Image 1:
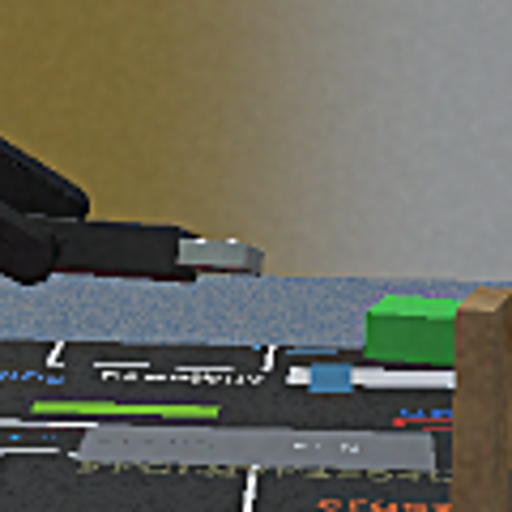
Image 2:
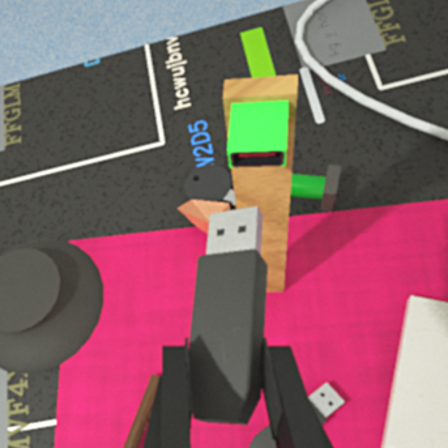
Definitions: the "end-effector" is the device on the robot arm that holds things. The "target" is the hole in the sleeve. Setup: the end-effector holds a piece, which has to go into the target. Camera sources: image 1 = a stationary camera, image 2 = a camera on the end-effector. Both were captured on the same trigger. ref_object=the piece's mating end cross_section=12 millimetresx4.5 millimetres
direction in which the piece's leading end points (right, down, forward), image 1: [0.96, 0.05, -0.28]
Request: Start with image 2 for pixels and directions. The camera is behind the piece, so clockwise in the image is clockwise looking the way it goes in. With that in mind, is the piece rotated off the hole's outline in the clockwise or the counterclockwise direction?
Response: It's rotated off in the counterclockwise direction.
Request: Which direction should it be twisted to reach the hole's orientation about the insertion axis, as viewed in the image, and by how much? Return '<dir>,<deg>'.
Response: clockwise,17
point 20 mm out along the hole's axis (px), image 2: (252, 224)
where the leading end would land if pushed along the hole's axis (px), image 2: (242, 137)
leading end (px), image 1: (254, 259)
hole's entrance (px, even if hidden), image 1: (374, 325)
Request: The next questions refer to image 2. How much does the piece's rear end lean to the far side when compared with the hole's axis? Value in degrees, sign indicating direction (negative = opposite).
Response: 0
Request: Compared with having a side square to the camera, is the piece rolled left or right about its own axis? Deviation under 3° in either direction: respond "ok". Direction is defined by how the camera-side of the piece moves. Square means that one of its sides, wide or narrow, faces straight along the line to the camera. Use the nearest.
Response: left
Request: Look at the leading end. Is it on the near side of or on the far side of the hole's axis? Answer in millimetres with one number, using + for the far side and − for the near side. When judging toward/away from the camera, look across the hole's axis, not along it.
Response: -8.8
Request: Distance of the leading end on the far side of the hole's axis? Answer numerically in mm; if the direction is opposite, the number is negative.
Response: -8.8
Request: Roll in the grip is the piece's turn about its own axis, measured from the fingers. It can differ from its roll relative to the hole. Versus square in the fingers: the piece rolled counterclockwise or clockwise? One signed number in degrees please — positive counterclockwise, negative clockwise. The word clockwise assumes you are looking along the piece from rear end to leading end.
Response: 29
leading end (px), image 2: (236, 214)
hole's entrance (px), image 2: (256, 159)
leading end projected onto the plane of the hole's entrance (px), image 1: (380, 268)
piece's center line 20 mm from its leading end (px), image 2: (230, 291)
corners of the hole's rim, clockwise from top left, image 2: (232, 153), (281, 152), (280, 164), (234, 165)
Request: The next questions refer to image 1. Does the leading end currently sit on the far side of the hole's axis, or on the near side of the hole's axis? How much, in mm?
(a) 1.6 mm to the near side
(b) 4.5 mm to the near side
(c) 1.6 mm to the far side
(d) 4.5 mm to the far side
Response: c
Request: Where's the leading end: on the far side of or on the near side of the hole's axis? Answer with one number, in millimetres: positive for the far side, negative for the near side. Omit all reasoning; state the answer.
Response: 1.6
